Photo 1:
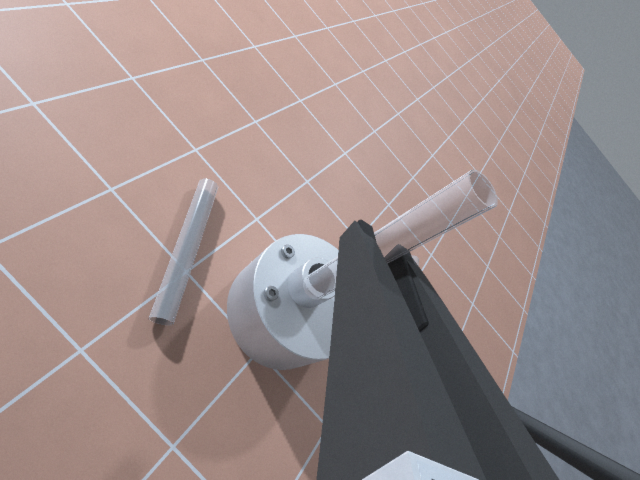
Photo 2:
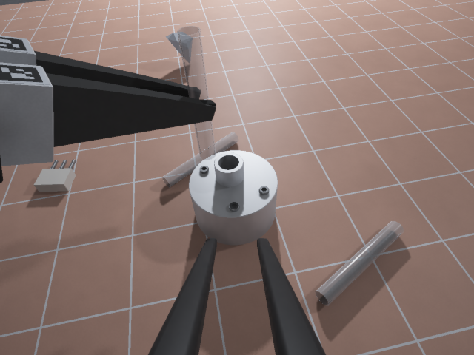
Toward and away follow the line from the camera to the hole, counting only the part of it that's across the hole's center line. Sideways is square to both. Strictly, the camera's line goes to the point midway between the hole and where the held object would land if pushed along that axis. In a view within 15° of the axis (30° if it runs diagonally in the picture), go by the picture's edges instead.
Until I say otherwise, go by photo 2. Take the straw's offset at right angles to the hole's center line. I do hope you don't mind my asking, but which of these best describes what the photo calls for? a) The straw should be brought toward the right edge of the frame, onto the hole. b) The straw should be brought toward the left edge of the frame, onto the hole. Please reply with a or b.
a

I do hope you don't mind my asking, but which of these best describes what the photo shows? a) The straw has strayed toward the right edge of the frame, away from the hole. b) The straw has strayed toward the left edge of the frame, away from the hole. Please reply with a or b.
b
